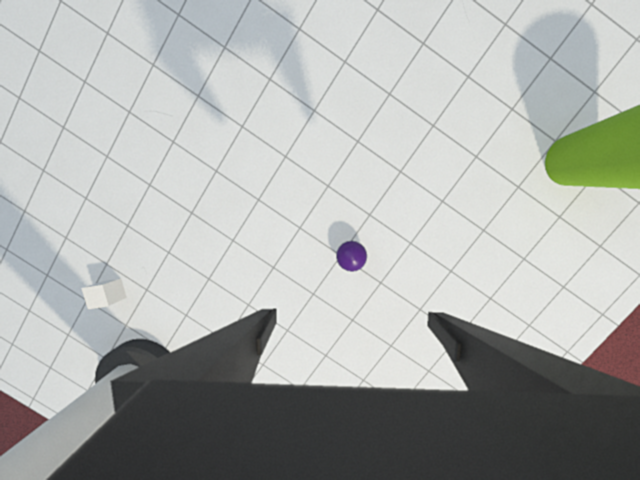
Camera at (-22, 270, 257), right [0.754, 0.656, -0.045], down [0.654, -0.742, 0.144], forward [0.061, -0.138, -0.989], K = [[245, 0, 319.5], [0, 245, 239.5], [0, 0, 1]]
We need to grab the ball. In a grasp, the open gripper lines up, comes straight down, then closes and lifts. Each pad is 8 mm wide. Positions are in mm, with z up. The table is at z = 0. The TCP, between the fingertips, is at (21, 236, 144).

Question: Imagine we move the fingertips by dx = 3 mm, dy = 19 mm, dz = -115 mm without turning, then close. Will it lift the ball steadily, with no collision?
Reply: No

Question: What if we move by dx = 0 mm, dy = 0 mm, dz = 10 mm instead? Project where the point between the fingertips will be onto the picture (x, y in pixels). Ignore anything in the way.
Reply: (352, 327)

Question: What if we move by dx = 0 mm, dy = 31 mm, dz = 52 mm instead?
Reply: (448, 325)

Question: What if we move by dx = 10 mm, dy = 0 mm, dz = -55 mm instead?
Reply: (355, 290)

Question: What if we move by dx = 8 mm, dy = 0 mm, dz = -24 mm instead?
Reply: (358, 307)

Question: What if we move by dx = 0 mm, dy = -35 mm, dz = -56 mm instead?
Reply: (312, 314)

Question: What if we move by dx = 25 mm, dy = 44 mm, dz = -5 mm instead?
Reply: (449, 281)

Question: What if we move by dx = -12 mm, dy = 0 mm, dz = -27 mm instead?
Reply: (331, 282)

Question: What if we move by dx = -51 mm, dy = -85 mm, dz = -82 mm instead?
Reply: (230, 304)
